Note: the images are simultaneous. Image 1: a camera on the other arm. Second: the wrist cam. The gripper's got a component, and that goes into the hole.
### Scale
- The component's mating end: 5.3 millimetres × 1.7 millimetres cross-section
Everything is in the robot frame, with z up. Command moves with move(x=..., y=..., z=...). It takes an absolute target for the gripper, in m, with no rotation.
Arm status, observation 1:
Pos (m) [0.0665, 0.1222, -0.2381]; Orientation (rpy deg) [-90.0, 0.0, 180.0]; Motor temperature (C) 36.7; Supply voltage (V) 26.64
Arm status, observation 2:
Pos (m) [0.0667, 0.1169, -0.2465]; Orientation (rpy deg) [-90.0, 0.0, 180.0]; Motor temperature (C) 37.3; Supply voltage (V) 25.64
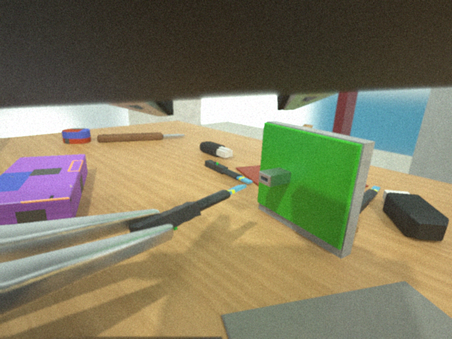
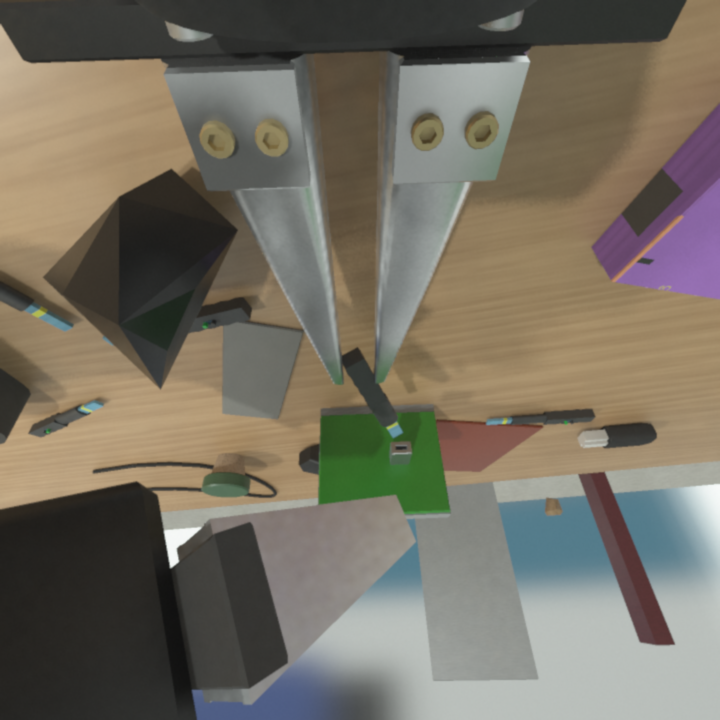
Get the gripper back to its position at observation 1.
move(x=0.0665, y=0.1222, z=-0.2381)
